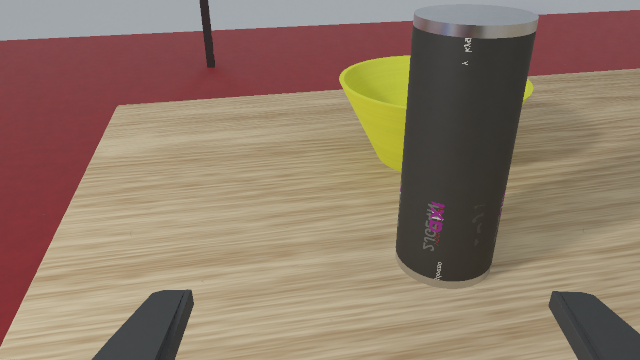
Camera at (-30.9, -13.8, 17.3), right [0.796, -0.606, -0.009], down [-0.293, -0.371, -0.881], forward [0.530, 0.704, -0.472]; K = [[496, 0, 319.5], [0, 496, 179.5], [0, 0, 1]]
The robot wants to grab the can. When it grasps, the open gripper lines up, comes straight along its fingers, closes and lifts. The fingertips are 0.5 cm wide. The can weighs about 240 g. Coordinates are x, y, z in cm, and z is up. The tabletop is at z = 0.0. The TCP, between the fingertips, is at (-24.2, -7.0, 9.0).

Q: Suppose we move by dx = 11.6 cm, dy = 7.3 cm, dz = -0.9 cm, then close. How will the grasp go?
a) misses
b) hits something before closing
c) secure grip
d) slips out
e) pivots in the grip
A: c
